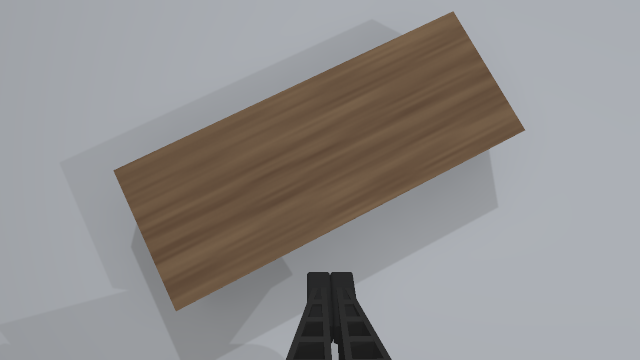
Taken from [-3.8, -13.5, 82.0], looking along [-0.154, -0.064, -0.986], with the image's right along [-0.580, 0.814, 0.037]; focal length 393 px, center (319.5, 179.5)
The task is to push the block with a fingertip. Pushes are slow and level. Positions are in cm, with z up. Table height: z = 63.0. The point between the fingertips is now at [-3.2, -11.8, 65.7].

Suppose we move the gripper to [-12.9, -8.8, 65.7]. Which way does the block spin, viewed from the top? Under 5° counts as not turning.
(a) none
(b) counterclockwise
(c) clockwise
a

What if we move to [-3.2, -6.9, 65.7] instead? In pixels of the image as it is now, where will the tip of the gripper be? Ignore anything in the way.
[429, 353]
